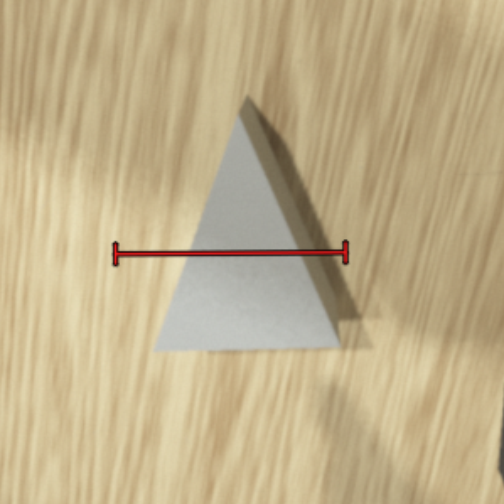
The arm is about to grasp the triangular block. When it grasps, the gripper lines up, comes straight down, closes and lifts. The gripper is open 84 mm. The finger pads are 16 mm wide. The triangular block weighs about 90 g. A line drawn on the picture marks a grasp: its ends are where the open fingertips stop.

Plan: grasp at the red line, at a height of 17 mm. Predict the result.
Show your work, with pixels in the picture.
Open fingertips: [115, 254] and [345, 252]
Way in: clear.
The fingers overlap it by 19 mm from their tips.
Width at the pads: 50 mm
Once gripped, the pads press on it about 20° from head-on.
Weight: about 90 g
Center of mass: [248, 253], 1 mm horizontally from the middle of where it's gripped
The pads can hold that.
Answer: It's held firmly, and lifts cleanly.
